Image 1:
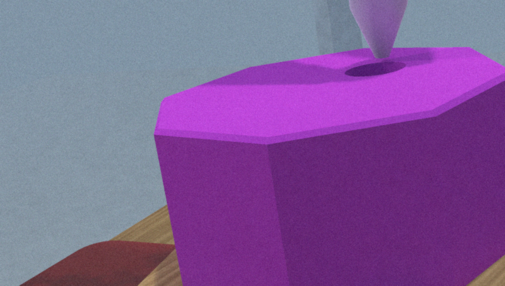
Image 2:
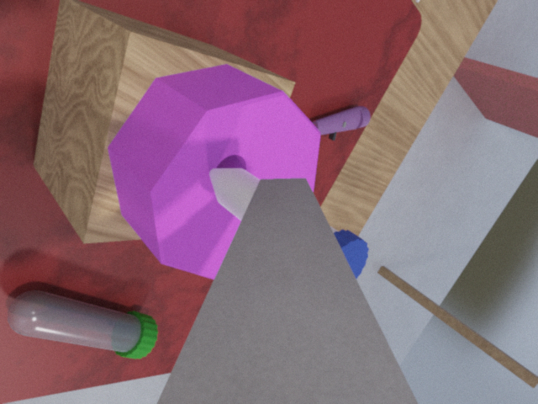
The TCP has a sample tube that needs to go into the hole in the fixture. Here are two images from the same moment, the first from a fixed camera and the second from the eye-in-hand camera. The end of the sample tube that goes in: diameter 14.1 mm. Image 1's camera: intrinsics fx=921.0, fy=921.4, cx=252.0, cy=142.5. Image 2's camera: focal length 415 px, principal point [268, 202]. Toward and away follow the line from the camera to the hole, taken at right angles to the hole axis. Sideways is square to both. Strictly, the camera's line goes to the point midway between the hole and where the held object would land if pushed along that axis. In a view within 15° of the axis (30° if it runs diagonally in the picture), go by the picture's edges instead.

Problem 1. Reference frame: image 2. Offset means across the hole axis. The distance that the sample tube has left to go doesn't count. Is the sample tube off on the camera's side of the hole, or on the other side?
the camera's side
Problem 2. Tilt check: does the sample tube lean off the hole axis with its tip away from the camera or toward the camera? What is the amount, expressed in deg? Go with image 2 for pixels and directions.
away, 3°
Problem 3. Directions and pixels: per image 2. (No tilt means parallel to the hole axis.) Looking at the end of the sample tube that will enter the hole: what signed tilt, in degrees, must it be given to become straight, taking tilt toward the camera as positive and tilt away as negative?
3°
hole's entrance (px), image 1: [375, 69]
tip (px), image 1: [382, 57]
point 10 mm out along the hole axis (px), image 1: [370, 27]
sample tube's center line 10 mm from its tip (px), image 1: [379, 16]
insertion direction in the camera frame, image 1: [0.16, 0.95, 0.26]
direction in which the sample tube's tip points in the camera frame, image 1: [0.10, 0.96, 0.25]
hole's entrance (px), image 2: [230, 172]
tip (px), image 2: [213, 173]
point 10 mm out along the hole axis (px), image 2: [246, 185]
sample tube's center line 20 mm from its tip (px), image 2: [246, 197]
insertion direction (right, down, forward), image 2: [-0.62, -0.48, 0.62]
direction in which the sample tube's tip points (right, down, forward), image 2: [-0.62, -0.43, 0.65]
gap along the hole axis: 1 mm
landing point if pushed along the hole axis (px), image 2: [211, 171]
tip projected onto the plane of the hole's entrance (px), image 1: [382, 61]
